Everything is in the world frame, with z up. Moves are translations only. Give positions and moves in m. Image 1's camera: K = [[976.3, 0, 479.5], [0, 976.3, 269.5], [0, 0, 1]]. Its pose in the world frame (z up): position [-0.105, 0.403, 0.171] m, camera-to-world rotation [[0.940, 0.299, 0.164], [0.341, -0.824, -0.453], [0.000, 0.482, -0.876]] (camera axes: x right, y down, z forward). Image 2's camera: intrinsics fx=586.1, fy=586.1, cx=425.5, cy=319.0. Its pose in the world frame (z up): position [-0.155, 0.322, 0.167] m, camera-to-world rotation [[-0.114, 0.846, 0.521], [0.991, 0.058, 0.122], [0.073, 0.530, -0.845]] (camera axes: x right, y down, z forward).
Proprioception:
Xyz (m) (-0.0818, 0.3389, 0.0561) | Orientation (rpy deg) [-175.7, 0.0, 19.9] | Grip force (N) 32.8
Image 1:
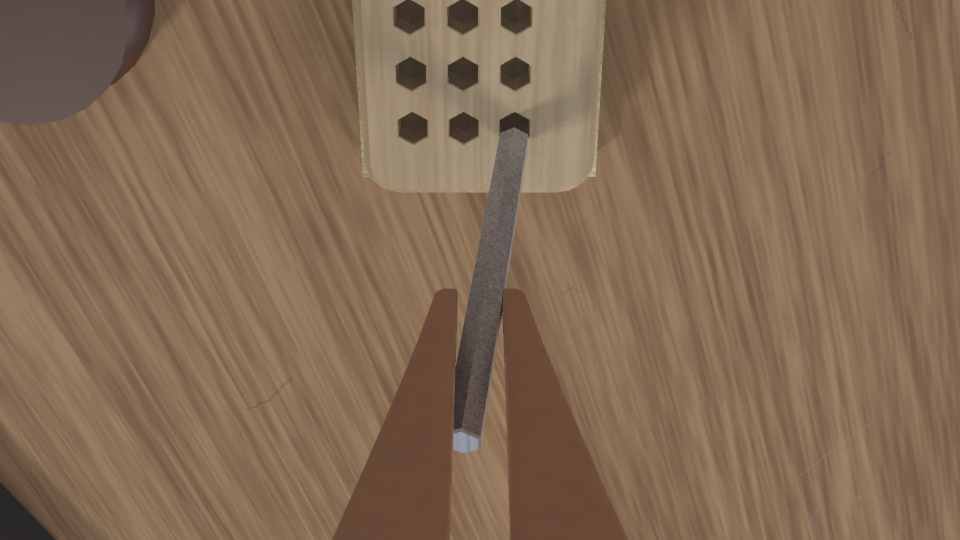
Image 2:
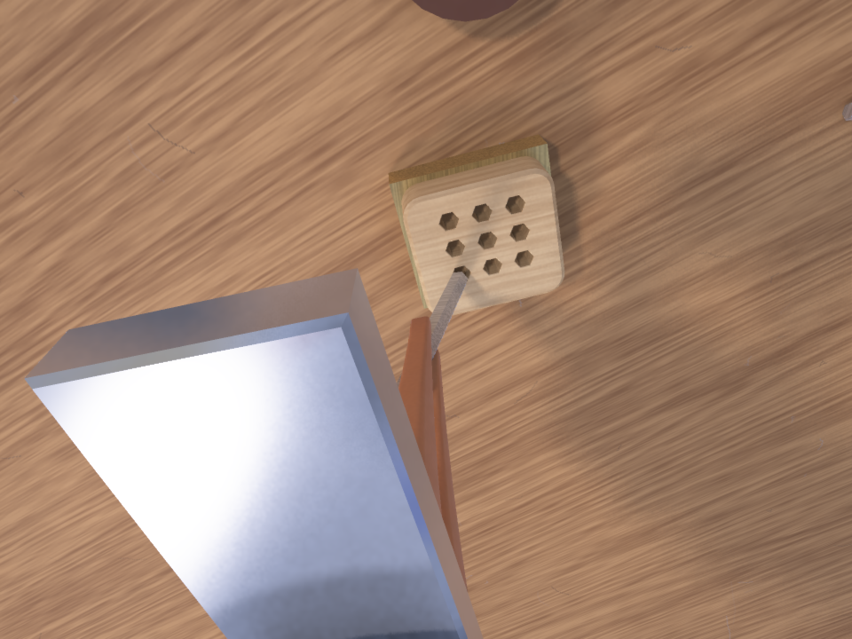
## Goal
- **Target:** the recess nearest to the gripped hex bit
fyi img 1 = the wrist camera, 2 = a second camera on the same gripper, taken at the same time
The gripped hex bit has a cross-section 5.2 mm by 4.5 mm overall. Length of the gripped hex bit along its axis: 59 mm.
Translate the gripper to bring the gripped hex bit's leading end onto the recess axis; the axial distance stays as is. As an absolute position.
(-0.0820, 0.3398, 0.0561)
